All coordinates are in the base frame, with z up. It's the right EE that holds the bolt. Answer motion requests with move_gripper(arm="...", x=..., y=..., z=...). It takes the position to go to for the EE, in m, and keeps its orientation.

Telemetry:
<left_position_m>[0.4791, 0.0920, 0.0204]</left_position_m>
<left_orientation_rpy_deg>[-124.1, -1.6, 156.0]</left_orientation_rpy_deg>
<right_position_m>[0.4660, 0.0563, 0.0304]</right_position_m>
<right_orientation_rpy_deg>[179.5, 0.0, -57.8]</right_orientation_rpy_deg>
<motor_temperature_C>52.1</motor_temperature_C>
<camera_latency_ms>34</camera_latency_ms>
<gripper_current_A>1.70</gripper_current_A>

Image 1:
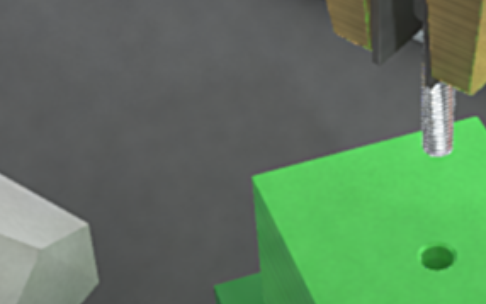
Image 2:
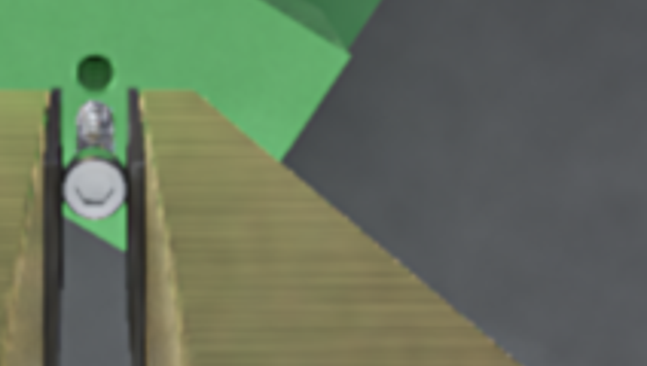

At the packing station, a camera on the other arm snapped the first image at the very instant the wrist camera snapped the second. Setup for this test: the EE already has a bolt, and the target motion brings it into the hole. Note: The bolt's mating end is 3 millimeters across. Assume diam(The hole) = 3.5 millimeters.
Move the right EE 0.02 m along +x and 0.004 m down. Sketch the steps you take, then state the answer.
Now at [0.4660, 0.0563, 0.0304]
Move by [0.0200, 0.0000, -0.0040]
x: 0.4660 + 0.0200 = 0.4860
y: 0.0563 + 0.0000 = 0.0563
z: 0.0304 - 0.0040 = 0.0264
Final answer: move_gripper(arm="right", x=0.4860, y=0.0563, z=0.0264)

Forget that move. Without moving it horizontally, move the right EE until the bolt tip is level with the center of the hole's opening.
move_gripper(arm="right", x=0.4660, y=0.0563, z=0.0157)

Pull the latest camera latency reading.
34 ms
